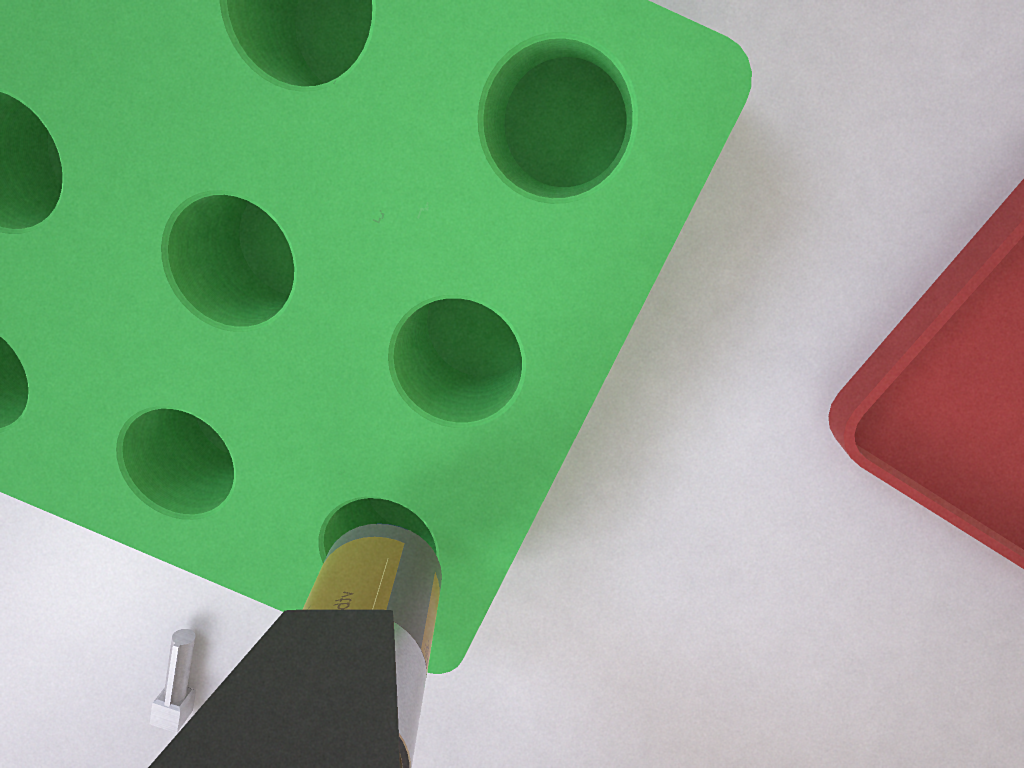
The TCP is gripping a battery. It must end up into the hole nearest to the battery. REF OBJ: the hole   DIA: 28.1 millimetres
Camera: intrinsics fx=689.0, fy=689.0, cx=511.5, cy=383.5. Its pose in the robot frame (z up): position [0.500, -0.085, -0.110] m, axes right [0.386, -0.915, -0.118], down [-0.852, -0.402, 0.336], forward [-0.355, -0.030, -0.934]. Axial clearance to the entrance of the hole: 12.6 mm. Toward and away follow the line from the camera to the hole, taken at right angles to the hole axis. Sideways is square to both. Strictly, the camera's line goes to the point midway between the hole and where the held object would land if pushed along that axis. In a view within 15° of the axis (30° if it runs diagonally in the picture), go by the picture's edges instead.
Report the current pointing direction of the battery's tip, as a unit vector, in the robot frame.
[-0.06, 0.10, -0.99]
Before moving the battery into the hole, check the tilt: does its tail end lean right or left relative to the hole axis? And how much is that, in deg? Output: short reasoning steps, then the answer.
Tip at (383, 574)
10 mm back along its center line: (374, 602)
If it were straight, that would be at (369, 602)
The difference has a component of 4.7 px right
At about 4.82 px/mm, that's 4.7 / 4.82 = 1.0 mm
Its tail end leans asin(1.0 / 10) = 6° that way, so its tip points left
Answer: Right, 6°
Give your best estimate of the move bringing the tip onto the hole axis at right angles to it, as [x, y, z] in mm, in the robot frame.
[-4.6, 3.7, 0.0]
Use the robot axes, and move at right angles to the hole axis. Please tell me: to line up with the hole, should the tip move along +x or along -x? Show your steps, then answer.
Move right ≈ -3.4 mm, along [-0.06, -1.00, 0.00]
Move farther from the camera ≈ 4.9 mm, along [-1.00, 0.06, 0.00]
x: -3.4 × -0.06 + 4.9 × -1.0 = -4.7 mm
Answer: -x
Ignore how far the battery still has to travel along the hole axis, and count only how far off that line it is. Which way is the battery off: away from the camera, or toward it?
toward
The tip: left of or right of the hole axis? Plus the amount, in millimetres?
Right, 3.4 mm
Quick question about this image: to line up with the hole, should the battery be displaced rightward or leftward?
It should be displaced leftward.
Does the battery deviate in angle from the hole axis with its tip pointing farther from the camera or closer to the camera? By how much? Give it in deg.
Farther, 4°
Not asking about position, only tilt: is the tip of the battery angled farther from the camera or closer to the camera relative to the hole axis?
Farther
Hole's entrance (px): (378, 551)
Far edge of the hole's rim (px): (357, 593)
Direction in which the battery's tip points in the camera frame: [0.00, -0.32, 0.95]
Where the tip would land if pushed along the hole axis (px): (398, 542)
